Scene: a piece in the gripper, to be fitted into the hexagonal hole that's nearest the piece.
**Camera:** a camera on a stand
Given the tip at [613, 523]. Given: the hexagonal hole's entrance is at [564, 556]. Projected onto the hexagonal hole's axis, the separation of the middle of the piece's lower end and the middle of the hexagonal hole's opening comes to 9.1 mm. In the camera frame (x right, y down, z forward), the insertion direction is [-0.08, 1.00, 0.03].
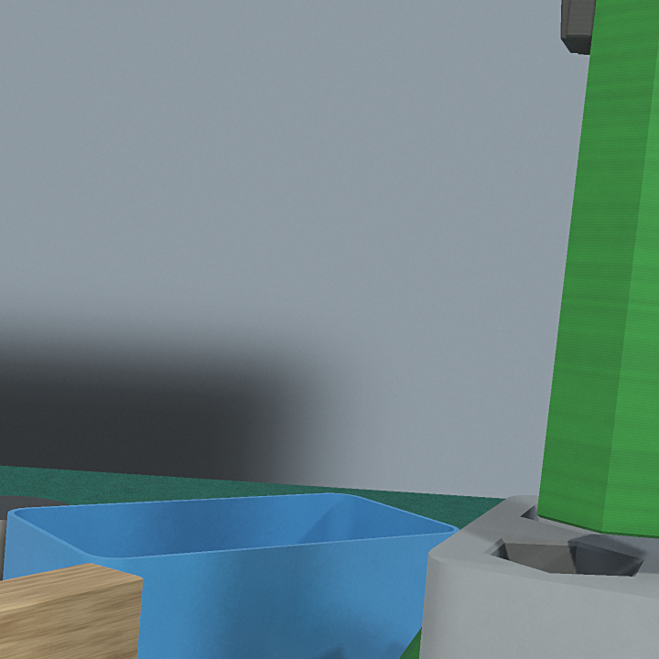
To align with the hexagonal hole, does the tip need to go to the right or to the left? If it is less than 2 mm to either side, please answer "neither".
left
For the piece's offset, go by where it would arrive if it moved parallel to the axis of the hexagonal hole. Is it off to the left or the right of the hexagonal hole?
right
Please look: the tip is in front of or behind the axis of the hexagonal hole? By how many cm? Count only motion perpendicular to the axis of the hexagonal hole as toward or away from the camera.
in front, 0.09 cm
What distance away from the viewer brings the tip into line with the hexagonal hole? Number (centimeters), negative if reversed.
0.09
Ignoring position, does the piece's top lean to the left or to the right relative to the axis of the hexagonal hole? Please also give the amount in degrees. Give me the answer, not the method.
right, 1°
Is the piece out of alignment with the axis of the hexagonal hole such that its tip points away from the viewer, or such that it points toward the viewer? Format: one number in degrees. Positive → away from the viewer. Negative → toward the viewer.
-2
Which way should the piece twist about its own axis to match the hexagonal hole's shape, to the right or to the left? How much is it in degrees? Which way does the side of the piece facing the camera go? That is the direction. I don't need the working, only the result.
right, 1°
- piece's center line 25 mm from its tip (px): [625, 417]
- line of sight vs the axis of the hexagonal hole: 78°
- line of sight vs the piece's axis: 82°
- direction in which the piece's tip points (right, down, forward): [-0.11, 0.99, 0.01]
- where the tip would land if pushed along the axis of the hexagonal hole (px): [609, 562]
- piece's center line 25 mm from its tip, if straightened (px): [622, 417]
